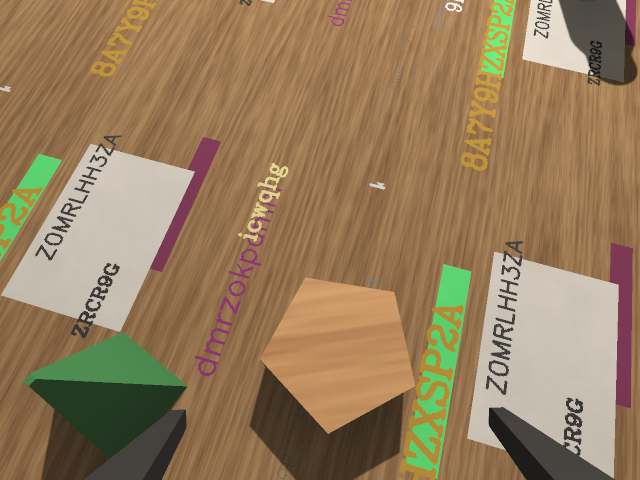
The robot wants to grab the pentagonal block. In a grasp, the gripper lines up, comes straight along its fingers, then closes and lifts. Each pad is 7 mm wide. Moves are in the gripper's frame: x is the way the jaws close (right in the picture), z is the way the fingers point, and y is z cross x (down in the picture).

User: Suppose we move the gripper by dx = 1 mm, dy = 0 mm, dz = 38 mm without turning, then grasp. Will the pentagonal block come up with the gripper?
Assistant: No.
